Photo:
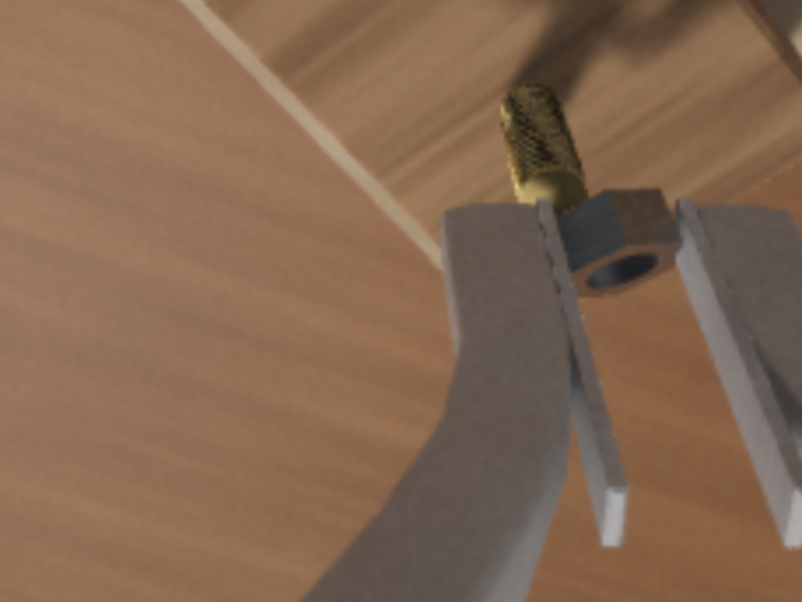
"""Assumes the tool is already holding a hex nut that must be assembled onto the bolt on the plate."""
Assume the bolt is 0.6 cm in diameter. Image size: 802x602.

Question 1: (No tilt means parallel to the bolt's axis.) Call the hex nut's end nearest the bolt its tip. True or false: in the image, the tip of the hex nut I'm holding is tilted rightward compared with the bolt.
False
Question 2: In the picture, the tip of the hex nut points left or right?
left
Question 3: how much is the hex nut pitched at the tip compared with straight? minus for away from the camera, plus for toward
+35°
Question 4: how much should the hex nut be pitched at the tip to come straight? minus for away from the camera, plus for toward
-35°
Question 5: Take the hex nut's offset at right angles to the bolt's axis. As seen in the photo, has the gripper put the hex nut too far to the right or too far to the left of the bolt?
It has put it too far to the right.
